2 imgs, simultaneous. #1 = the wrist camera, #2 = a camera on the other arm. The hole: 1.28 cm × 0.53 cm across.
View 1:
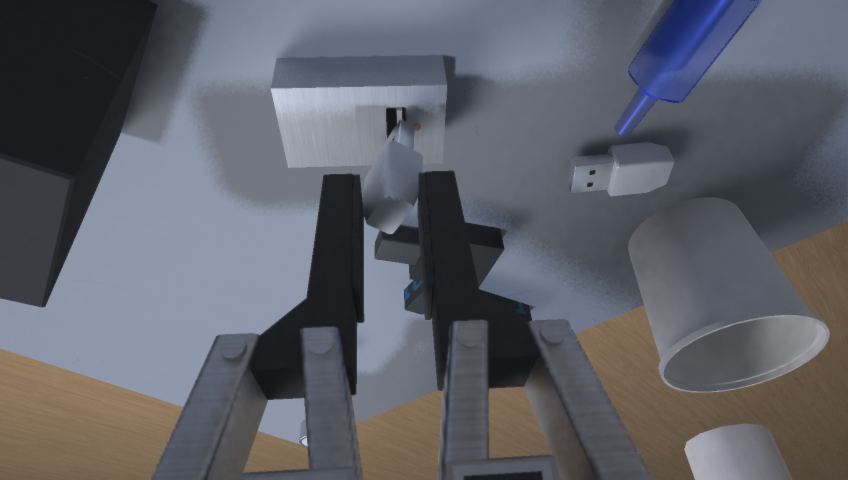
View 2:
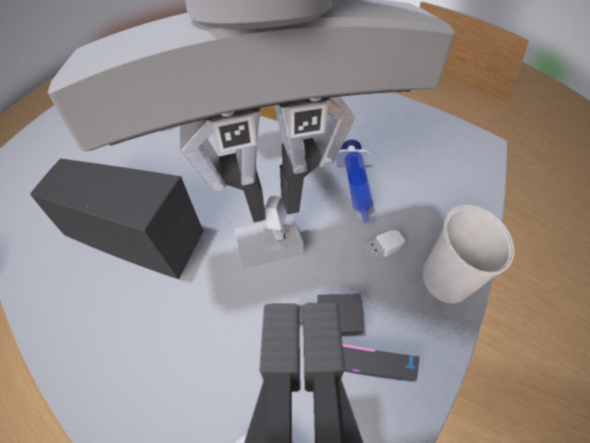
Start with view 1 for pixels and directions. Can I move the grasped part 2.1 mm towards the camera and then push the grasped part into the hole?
No. Swing the grasped part's back end 5 degrees right and 6 degrees away from the camera, pivoting on its tip. Roll it 30 degrees counterclockwise, as seen from its back end. Then make that move, and slide it straight in.
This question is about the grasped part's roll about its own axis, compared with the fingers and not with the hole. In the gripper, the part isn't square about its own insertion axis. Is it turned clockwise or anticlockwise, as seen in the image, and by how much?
clockwise, 30°
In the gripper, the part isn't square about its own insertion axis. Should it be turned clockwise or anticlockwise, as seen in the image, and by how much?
anticlockwise, 30°
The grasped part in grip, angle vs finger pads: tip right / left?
Right
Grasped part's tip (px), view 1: [396, 139]
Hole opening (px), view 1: [396, 127]
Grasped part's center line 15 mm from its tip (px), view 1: [393, 174]
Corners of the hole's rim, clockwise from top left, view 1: [385, 107], [406, 107], [406, 145], [387, 146]
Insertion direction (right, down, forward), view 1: [-0.06, -0.76, 0.64]
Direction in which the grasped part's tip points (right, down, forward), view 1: [0.02, -0.70, 0.71]
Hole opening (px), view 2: [280, 232]
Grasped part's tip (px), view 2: [280, 233]
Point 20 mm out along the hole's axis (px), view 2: [278, 214]
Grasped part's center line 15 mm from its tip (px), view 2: [276, 218]
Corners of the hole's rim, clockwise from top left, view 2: [274, 226], [281, 224], [286, 239], [278, 241]
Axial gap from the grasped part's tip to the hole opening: 2.3 mm
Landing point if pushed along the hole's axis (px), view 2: [280, 235]
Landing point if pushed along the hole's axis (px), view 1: [396, 133]
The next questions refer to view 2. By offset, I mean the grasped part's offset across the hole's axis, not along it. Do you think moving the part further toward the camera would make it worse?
Yes
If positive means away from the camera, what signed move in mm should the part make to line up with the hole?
+2.0 mm
